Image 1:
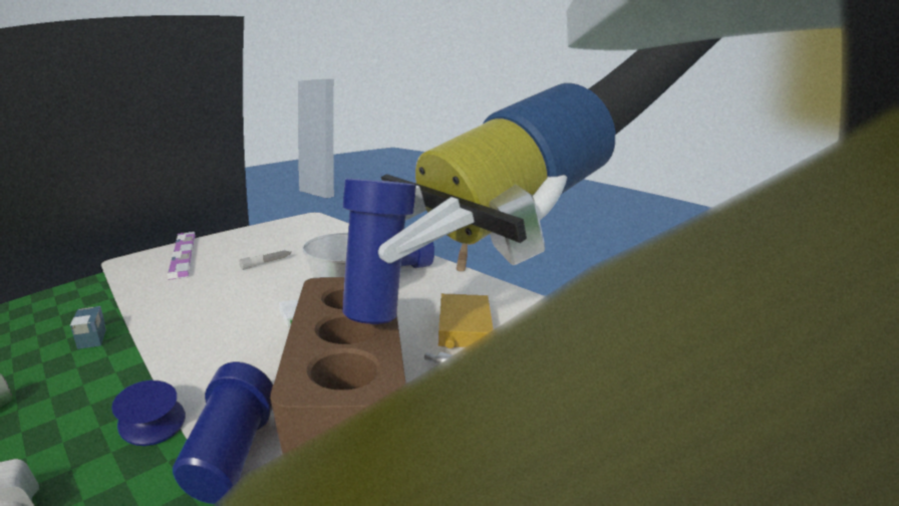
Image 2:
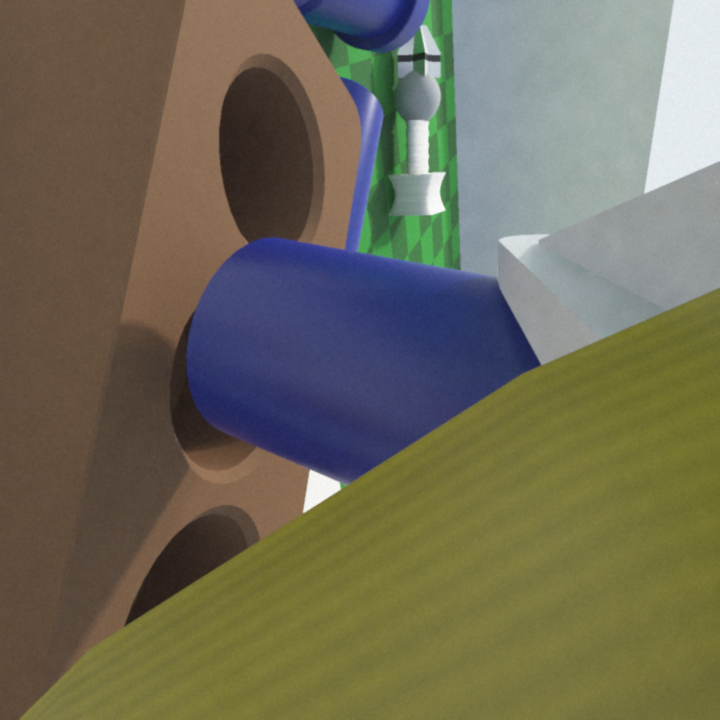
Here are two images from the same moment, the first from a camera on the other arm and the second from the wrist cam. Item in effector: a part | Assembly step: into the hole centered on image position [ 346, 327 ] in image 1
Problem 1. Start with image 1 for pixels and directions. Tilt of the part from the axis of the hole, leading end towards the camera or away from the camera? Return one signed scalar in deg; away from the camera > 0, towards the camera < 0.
-10

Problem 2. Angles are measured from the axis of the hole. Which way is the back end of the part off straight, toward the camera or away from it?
Away from the camera, by 10°.

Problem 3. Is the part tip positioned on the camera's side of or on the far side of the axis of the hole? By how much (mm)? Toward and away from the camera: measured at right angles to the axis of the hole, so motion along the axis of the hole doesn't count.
7.1 mm to the camera's side

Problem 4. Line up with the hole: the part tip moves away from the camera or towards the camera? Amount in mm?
7.1 mm away

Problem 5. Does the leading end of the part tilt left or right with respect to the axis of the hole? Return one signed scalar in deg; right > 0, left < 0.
-6

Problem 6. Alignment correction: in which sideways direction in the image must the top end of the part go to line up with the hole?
Left
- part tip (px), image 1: [369, 316]
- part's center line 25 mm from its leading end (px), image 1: [372, 274]
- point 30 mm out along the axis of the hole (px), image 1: [344, 282]
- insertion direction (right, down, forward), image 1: [-0.05, 0.94, 0.35]
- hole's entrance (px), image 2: [243, 379]
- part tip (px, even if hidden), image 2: [256, 336]
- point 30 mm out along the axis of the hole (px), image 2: [390, 398]
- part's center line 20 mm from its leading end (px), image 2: [361, 367]
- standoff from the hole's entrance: 10.9 mm
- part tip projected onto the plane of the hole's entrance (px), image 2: [202, 331]
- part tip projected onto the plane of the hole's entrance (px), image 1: [370, 332]
